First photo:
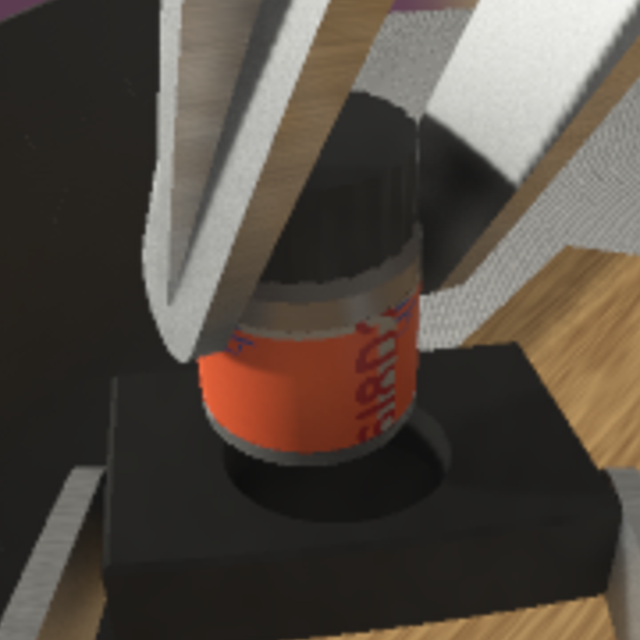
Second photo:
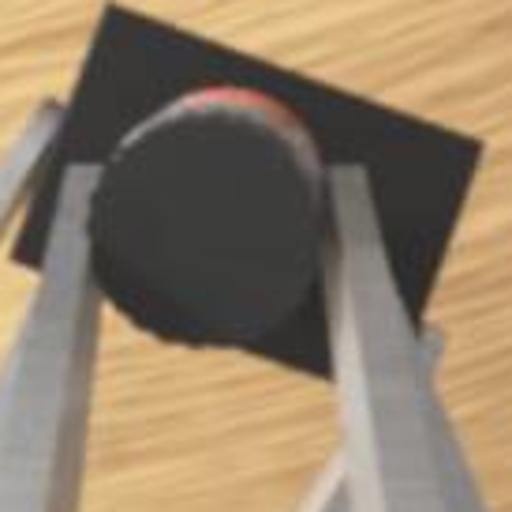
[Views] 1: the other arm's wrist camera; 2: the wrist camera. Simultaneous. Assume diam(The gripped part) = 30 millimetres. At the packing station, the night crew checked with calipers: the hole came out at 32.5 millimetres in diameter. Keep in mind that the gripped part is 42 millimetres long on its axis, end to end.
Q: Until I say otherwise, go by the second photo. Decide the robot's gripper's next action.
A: Tilt the gripped part's back end 5° right and 7° up in the image, pivoting on its leading end. Move the gripped part 1.1 mm right and 5.7 mm down in the image. Then push it straight in.
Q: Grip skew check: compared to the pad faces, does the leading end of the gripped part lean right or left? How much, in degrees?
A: right, 5°
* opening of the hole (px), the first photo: (336, 449)
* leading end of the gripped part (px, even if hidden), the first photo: (309, 400)
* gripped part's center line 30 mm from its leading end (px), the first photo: (302, 220)
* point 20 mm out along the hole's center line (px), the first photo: (336, 326)
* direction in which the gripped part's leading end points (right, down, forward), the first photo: [0.00, 0.82, 0.58]
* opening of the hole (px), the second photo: (234, 216)
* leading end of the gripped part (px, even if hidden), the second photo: (227, 182)
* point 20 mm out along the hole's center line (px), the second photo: (237, 224)
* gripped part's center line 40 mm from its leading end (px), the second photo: (203, 233)
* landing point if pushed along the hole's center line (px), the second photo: (227, 181)
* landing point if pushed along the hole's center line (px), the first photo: (310, 431)
